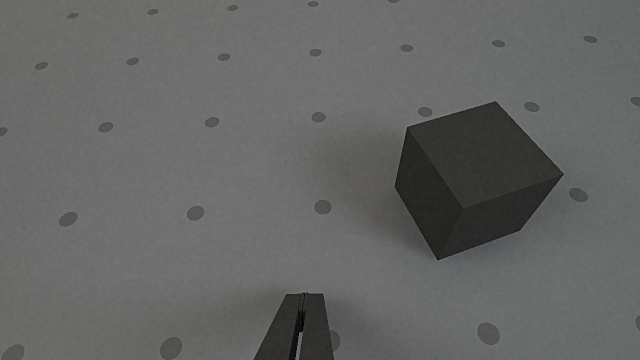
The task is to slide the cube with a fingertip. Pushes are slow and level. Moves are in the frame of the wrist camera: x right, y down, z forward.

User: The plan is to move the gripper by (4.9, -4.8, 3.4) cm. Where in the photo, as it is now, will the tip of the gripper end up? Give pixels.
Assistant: (413, 176)

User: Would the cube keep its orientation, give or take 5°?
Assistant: No
